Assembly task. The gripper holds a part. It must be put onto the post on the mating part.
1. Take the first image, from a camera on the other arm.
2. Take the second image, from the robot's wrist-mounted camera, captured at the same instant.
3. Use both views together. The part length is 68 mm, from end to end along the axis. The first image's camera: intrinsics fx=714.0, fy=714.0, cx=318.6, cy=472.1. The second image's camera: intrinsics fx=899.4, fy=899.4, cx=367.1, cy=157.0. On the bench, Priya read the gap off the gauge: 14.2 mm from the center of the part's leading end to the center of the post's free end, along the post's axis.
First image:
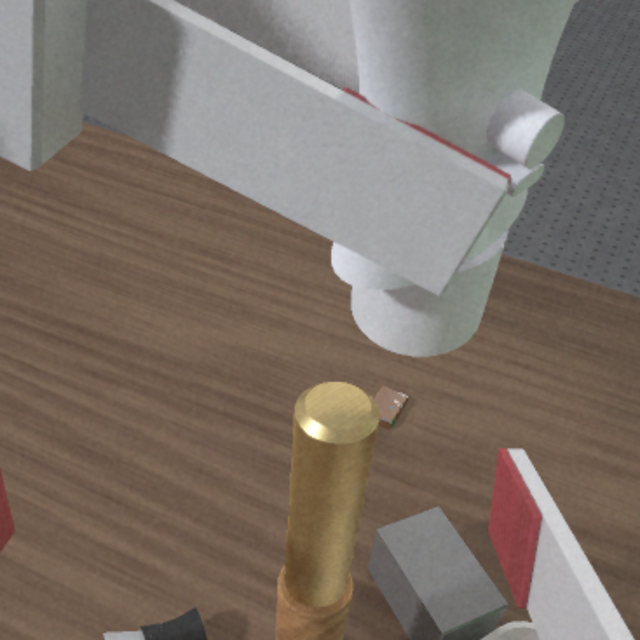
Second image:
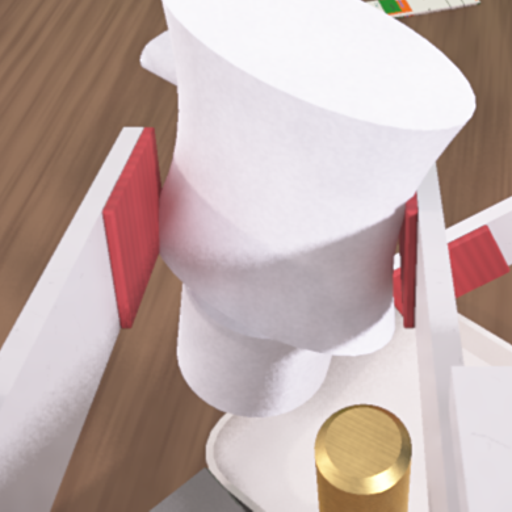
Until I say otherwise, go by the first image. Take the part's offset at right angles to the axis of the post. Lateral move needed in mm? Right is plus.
-12 mm
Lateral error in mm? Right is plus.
12 mm
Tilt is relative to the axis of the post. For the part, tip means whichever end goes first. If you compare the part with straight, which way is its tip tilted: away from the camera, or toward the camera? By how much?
Away from the camera, 11 degrees
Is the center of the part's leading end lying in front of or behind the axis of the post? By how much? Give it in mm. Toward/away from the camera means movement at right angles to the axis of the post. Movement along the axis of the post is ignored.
17 mm behind
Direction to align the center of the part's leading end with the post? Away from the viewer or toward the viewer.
Toward
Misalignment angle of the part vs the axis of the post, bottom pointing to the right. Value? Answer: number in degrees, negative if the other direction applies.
+1
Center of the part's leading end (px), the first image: [416, 305]
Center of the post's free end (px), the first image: [338, 404]
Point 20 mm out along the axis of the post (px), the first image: [347, 327]
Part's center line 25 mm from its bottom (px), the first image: [435, 206]
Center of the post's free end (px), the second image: [363, 441]
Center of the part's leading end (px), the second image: [254, 350]
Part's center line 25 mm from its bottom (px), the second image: [271, 259]
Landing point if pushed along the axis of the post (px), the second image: [260, 394]
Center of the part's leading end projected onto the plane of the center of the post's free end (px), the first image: [404, 358]
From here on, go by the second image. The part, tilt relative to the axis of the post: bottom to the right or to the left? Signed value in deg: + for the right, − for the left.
-11
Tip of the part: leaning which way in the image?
Left
